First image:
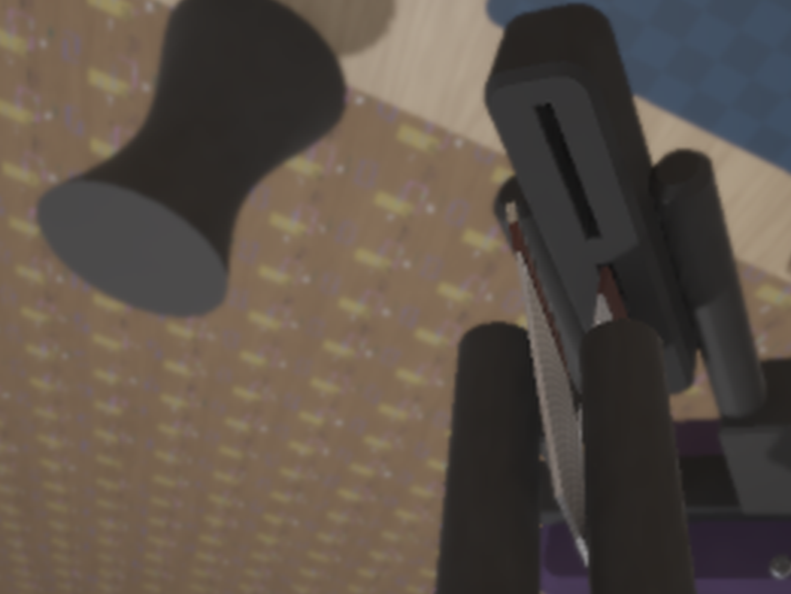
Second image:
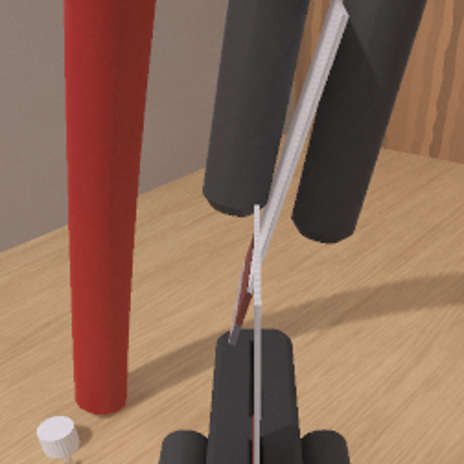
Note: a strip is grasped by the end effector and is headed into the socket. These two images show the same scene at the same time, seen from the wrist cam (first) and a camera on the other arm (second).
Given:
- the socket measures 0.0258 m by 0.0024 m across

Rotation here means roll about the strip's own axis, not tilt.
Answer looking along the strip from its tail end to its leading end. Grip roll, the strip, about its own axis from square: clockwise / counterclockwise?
Counterclockwise
